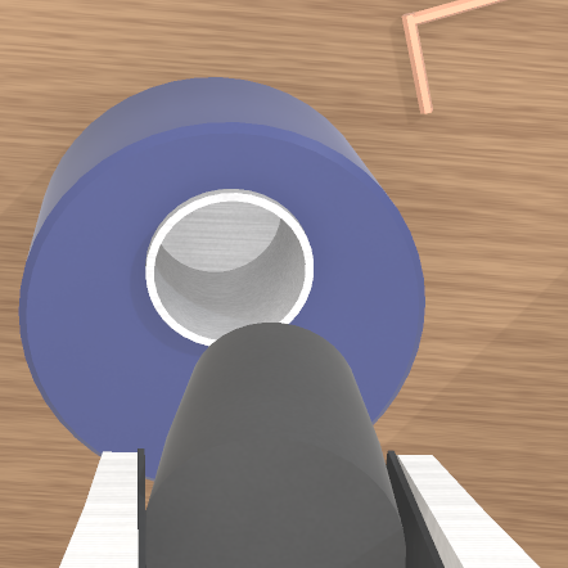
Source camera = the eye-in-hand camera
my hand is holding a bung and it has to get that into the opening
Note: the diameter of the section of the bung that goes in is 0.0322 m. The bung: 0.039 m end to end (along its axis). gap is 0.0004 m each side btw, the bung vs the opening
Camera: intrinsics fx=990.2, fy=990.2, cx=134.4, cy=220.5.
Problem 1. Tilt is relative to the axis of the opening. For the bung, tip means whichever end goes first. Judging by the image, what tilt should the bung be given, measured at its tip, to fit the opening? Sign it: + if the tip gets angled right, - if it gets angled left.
-7°
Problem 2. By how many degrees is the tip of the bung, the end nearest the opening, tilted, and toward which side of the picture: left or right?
7° to the right
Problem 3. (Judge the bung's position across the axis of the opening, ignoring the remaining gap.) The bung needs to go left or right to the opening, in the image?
Left
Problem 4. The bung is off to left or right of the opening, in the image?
Right
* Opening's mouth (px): [229, 272]
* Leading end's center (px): [272, 398]
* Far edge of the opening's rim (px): [245, 338]
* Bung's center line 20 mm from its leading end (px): [271, 467]
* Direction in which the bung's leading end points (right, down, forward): [0.13, -0.34, 0.93]
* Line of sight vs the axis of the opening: 24 degrees
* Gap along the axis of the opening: 54.0 mm
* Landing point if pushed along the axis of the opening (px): [240, 270]
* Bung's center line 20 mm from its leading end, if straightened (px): [289, 467]
